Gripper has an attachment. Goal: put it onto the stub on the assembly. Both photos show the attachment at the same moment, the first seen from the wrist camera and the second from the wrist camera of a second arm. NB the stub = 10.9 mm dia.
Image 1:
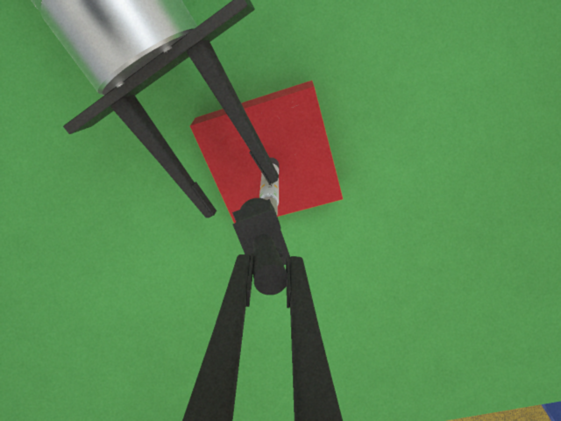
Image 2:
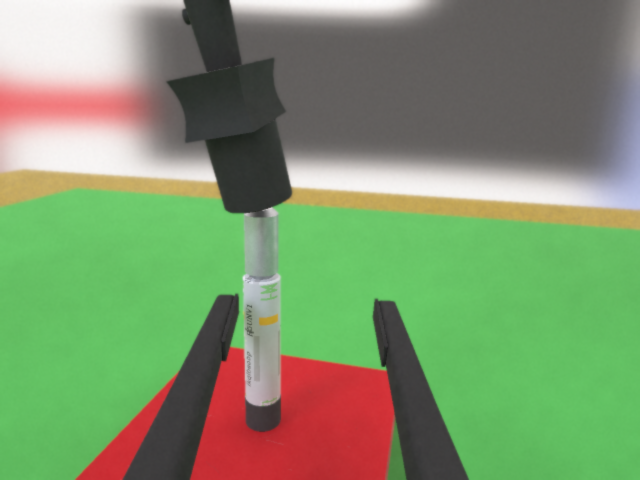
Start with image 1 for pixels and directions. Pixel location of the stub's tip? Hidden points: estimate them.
[267, 223]
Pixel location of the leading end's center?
[257, 215]
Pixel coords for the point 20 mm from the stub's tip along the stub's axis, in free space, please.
[266, 243]
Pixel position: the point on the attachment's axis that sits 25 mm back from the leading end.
[261, 233]
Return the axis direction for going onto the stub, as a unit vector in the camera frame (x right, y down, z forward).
[0.00, -0.52, 0.85]
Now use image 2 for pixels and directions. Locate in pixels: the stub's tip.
[261, 207]
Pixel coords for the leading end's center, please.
[258, 200]
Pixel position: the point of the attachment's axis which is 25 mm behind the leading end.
[236, 115]
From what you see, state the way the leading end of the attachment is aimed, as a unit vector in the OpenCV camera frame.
[0.19, 0.90, 0.38]
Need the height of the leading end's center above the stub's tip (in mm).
4.3
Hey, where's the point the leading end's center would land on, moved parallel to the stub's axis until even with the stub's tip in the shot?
[259, 215]
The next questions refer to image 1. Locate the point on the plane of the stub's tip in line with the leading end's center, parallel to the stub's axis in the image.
[257, 211]
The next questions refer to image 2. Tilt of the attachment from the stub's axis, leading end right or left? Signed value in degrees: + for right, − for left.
13
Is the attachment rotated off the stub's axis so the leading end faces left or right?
Right
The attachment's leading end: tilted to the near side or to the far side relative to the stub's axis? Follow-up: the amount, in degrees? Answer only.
4 degrees to the far side
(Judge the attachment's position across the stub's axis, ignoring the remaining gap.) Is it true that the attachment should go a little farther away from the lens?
Yes
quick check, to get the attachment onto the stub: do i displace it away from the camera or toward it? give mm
away from the camera, 9.7 mm
